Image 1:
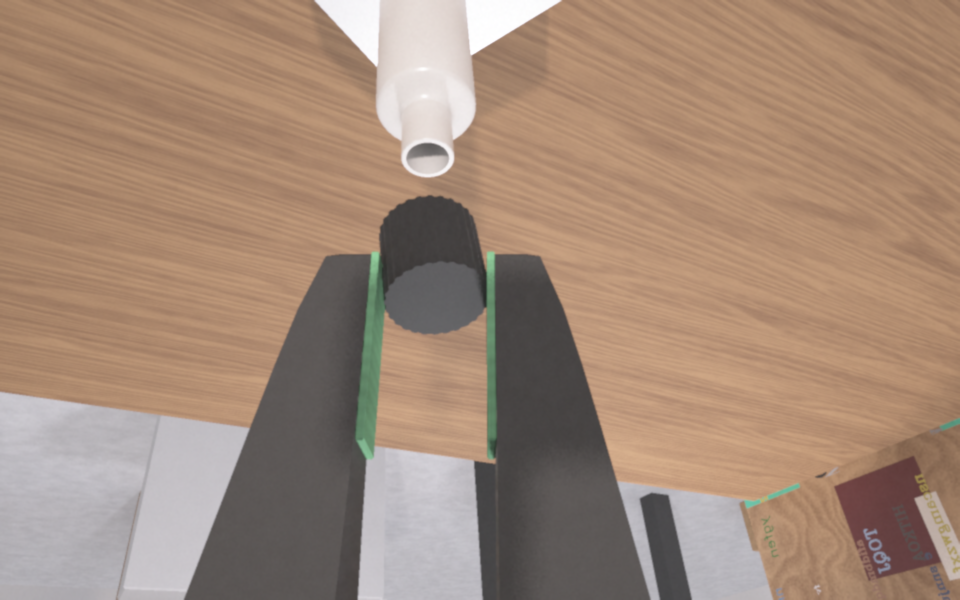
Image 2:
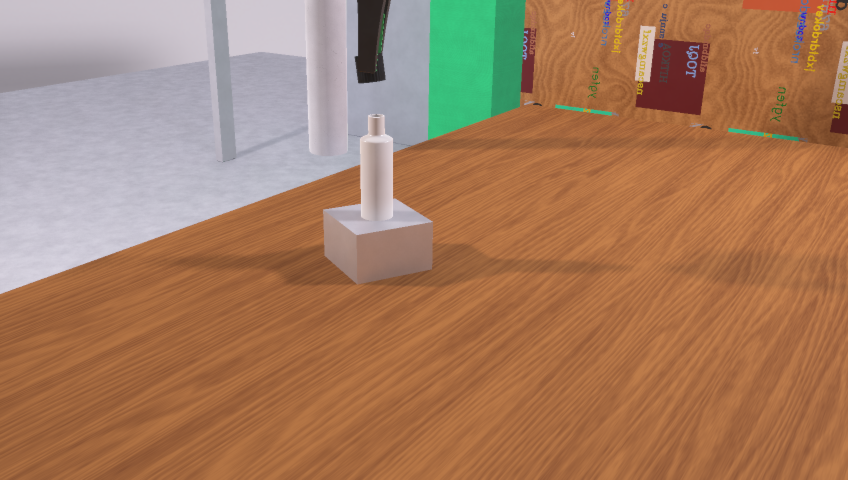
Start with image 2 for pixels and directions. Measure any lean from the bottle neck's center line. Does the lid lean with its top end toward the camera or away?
away

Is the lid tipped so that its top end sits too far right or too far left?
left

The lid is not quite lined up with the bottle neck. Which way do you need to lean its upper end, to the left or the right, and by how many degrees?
To the right, 7°

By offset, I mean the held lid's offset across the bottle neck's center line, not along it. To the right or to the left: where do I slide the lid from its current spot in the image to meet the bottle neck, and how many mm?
To the right, 3 mm
